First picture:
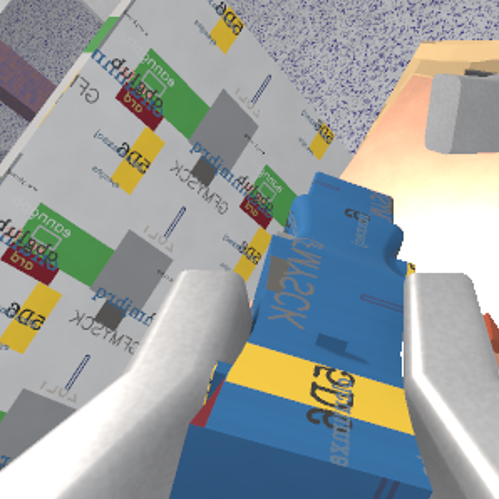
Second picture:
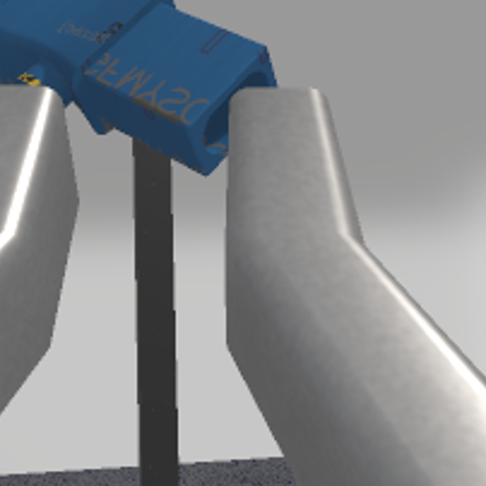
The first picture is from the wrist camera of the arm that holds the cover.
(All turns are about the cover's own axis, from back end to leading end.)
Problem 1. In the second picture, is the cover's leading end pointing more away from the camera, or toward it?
Toward
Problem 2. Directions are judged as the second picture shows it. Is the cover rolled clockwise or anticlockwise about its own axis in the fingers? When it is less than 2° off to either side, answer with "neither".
Anticlockwise
